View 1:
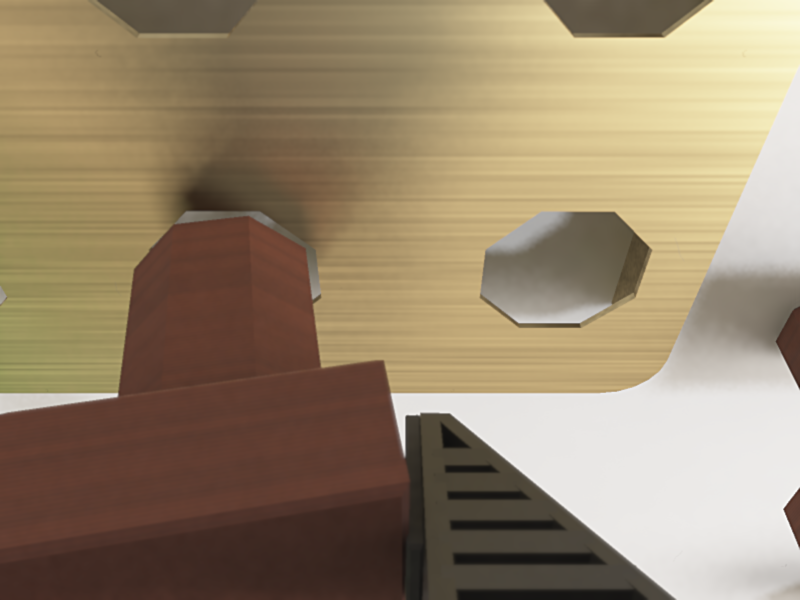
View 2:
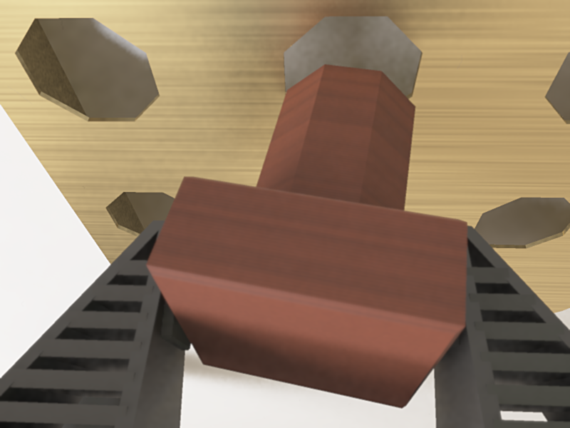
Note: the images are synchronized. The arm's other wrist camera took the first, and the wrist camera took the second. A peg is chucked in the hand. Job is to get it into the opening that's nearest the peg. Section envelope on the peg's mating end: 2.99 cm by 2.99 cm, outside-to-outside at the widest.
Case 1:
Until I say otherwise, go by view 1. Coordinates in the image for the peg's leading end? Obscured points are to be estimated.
(227, 278)

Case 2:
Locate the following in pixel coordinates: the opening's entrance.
(238, 274)

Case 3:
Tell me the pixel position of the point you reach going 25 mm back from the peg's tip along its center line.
(228, 386)

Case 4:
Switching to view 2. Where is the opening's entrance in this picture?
(350, 75)

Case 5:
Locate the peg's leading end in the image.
(348, 113)

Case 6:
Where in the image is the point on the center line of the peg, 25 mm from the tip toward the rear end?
(331, 195)

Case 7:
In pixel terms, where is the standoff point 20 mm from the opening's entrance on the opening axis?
(353, 137)

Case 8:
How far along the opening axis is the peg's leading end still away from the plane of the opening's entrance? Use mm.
7 mm

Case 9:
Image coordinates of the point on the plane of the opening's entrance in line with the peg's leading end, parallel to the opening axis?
(347, 93)

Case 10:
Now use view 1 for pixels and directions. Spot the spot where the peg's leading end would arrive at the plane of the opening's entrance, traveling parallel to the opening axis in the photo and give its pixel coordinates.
(233, 253)

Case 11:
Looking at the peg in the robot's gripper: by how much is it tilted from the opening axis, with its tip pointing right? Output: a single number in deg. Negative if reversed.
-10

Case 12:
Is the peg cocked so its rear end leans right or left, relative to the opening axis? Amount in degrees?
Right, 10°

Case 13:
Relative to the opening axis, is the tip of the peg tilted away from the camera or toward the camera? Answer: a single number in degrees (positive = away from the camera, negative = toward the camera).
4

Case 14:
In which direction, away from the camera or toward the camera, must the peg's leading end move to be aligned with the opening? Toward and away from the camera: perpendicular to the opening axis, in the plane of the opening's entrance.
Away

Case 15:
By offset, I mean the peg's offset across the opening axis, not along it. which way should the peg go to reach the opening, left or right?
right

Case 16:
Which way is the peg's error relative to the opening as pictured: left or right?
Left

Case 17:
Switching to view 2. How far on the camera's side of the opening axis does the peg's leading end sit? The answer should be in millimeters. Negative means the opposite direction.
-6

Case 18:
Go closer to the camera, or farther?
Closer.

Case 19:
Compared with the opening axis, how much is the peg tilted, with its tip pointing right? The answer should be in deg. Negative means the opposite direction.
10
